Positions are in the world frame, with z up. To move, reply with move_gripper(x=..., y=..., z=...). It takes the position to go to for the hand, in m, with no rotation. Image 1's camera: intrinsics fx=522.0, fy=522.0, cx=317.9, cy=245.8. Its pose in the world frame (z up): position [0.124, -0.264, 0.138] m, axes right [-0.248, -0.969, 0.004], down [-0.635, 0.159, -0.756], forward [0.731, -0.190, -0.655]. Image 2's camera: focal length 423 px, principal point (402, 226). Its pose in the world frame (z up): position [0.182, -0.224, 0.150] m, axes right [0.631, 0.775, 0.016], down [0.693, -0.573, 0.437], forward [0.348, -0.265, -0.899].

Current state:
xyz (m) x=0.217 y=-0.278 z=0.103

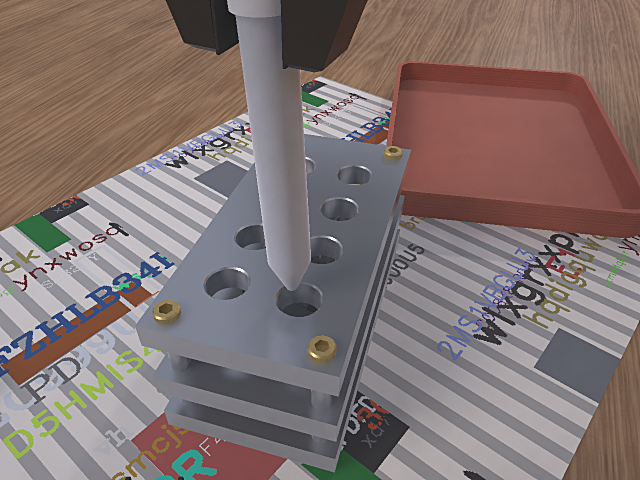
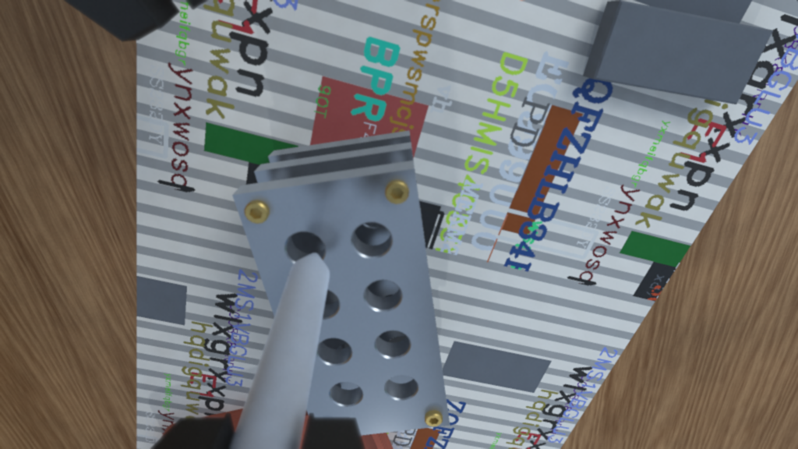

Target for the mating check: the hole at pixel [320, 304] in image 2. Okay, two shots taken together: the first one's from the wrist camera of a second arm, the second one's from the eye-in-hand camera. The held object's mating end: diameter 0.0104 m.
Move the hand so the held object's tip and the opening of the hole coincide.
move_gripper(x=0.231, y=-0.289, z=0.101)
